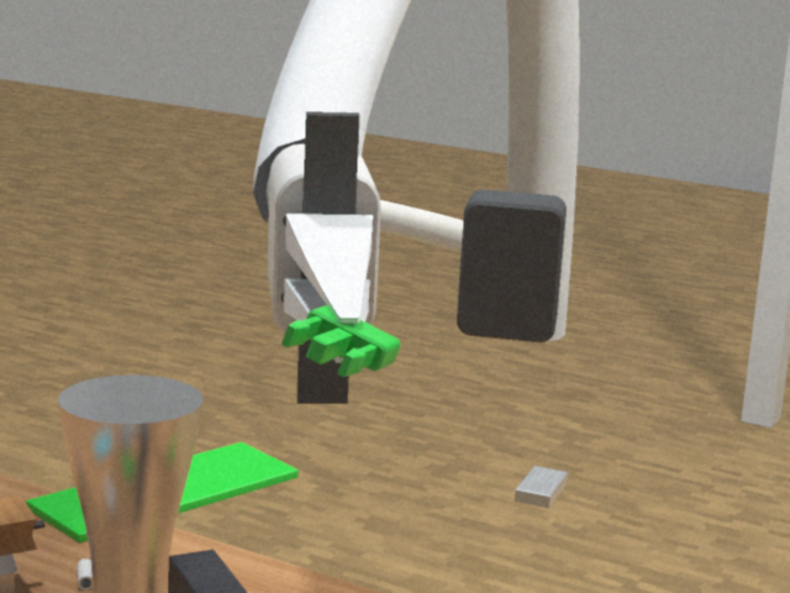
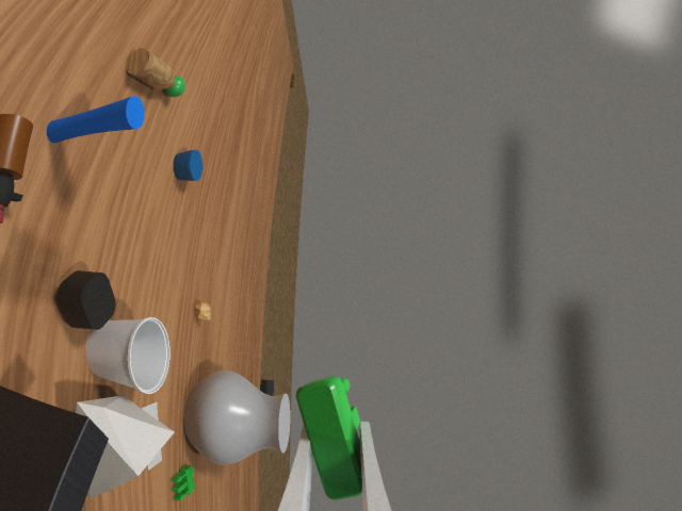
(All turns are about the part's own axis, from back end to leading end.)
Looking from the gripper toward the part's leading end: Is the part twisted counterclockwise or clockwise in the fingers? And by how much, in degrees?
16 deg counterclockwise

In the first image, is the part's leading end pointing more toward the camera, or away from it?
Toward

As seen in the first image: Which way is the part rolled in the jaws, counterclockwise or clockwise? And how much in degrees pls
16 deg clockwise

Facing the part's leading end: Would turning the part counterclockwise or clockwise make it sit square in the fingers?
Counterclockwise

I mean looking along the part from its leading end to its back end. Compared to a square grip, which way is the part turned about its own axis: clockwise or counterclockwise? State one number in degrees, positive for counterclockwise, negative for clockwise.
-16
